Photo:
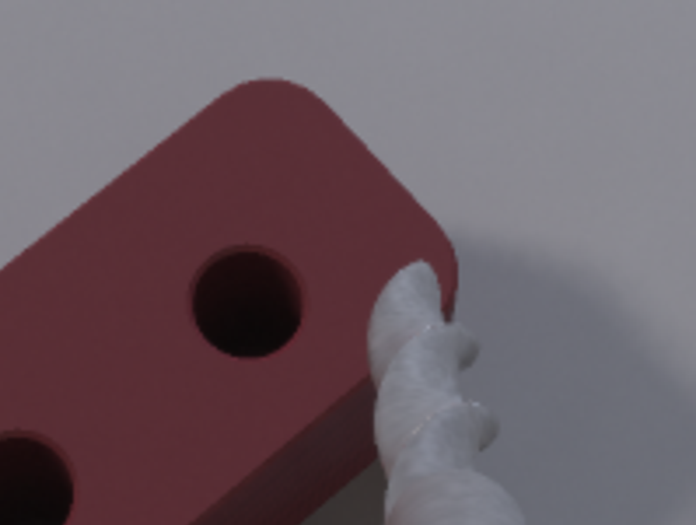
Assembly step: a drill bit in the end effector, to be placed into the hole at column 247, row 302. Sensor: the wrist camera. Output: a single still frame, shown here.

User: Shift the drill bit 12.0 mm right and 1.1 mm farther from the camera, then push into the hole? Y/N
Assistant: No. That move goes the wrong way. Tilt the drill bit's back end 32° farther from the camera, pivoting on its bottom. Move the drill bit 12.0 mm left and 1.1 mm farther from the camera. Then slide it straight in.
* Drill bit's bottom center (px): (417, 313)
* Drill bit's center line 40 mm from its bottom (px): (446, 483)
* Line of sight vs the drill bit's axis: 14°
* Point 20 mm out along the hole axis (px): (244, 204)
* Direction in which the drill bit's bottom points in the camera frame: [0.10, -0.02, 1.00]
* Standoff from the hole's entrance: 3.5 mm
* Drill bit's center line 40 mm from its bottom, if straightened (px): (443, 94)
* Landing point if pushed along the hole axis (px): (415, 329)
